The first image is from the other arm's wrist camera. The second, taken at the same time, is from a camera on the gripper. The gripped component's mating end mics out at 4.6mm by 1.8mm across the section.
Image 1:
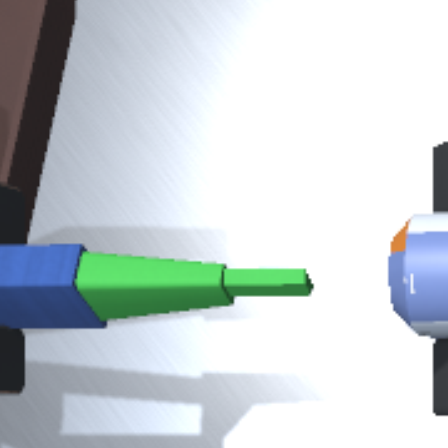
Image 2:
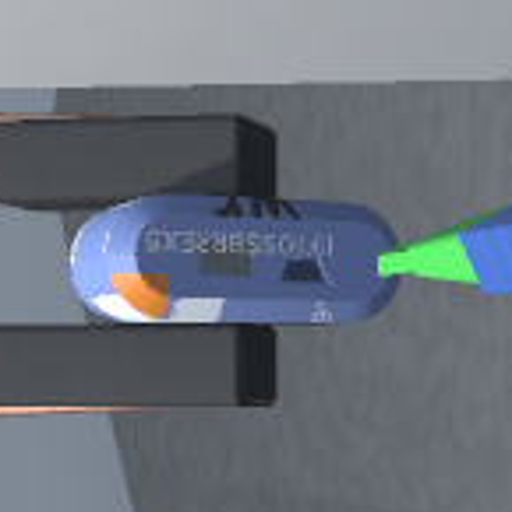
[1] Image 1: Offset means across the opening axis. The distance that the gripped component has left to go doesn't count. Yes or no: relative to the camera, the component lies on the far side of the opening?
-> Yes
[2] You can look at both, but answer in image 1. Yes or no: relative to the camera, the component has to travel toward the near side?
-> Yes
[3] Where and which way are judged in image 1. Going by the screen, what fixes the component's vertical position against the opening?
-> Bring it higher
